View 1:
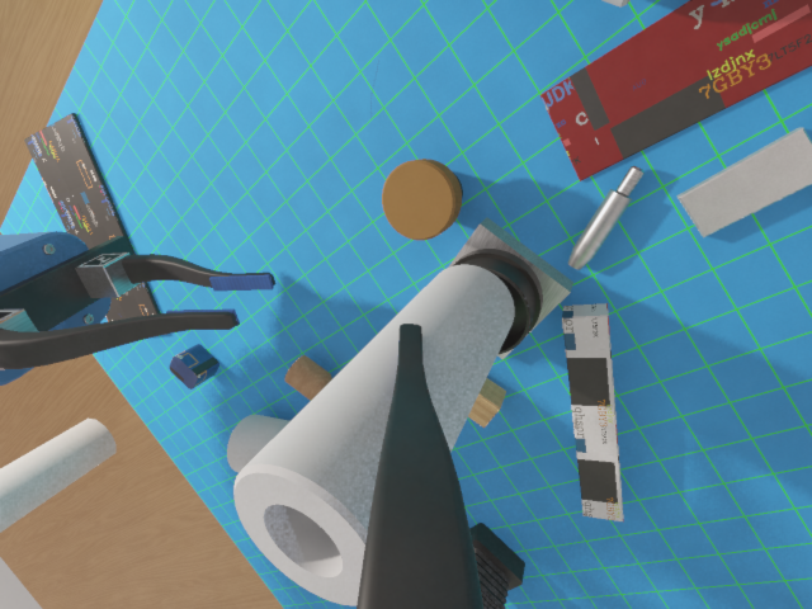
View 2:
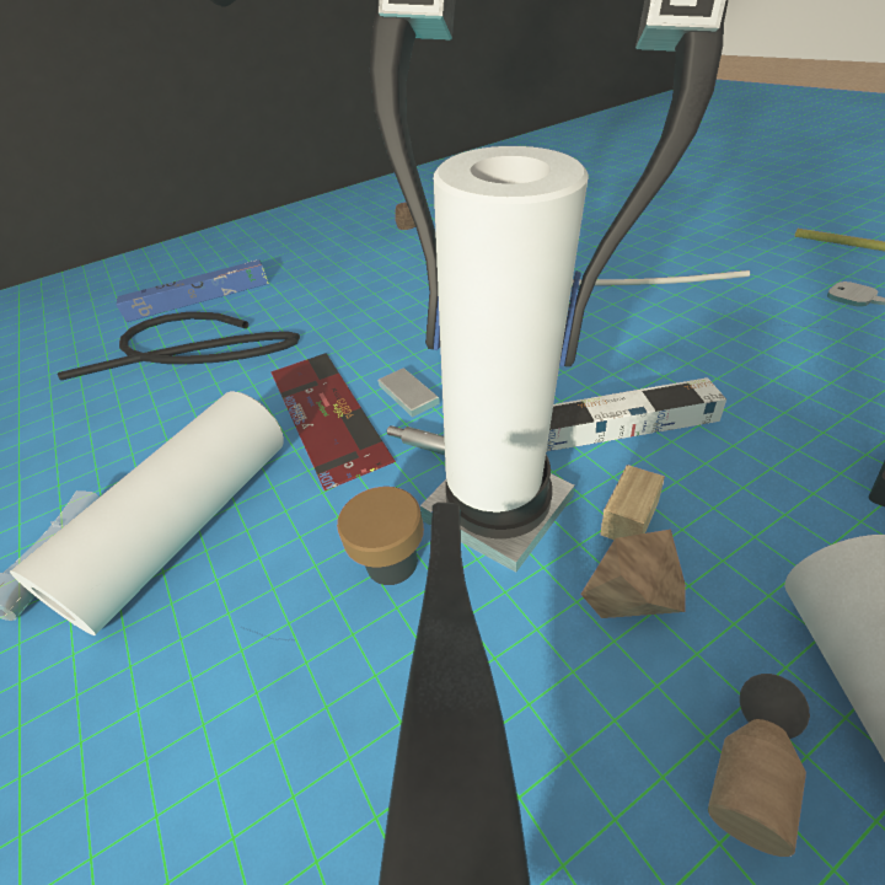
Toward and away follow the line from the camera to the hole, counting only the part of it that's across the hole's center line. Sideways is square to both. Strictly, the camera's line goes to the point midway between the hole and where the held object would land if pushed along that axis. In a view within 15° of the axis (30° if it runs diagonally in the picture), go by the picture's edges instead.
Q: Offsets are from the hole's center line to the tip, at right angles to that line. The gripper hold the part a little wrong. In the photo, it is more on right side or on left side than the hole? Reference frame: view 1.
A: Left side

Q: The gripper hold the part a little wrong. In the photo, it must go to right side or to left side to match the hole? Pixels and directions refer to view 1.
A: Right side
